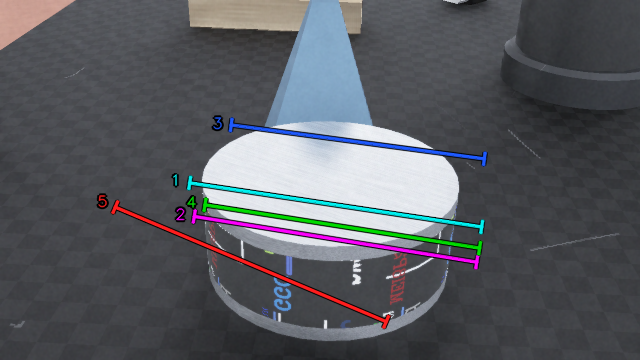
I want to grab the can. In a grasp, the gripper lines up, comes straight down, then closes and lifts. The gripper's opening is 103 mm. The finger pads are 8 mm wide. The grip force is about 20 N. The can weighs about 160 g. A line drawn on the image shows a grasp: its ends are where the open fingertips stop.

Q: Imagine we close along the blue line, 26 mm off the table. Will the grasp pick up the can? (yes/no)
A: no
